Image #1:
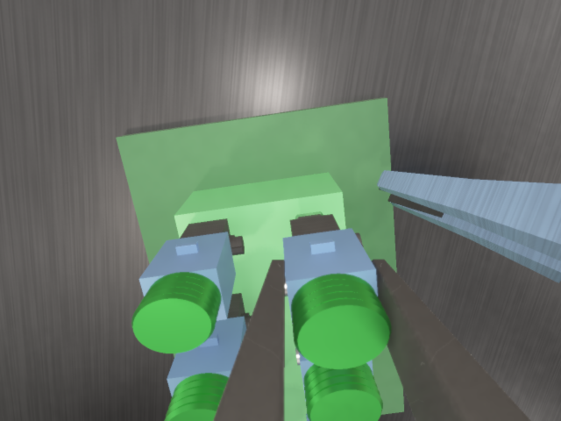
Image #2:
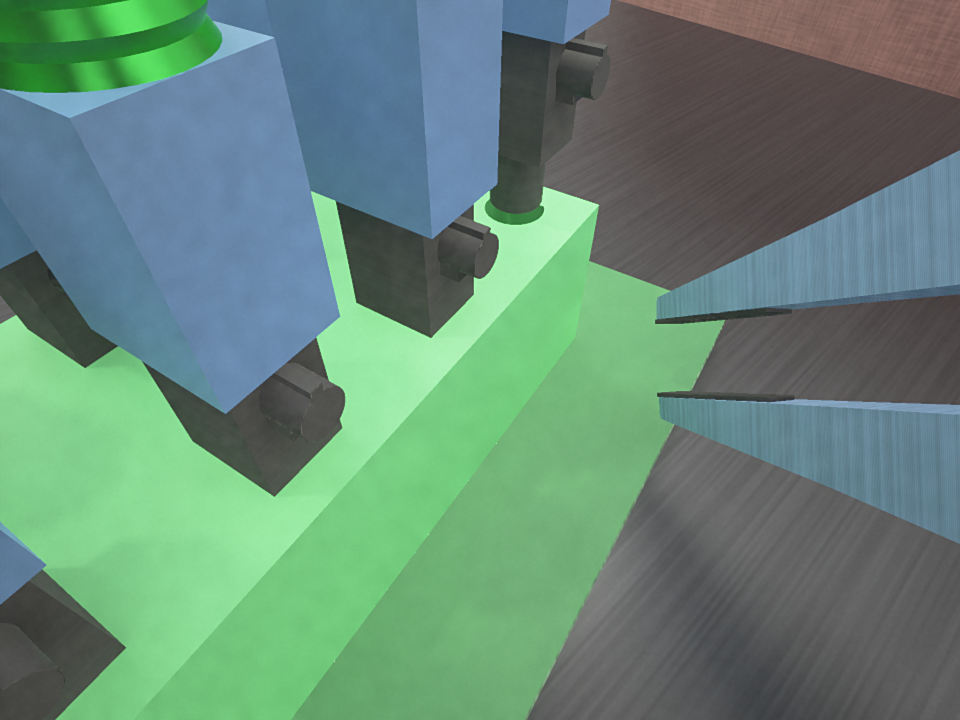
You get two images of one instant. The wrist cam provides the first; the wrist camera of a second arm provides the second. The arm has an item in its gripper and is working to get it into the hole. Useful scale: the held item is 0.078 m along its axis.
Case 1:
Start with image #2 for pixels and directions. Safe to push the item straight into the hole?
Yes. It's lined up and straight, so guide it straight in.
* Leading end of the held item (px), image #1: (309, 222)
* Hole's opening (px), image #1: (309, 222)
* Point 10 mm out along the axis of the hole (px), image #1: (312, 230)
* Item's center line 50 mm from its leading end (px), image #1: (326, 278)
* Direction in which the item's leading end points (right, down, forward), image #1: [-0.02, -0.30, 0.96]
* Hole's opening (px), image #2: (514, 207)
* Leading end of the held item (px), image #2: (515, 199)
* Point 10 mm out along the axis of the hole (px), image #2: (516, 164)
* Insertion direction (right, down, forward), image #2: [-0.01, 0.68, 0.73]
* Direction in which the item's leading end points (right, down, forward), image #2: [-0.01, 0.68, 0.73]
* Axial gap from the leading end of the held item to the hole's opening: 1.7 mm
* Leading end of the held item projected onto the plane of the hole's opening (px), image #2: (515, 206)
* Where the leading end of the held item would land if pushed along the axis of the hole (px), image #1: (309, 221)
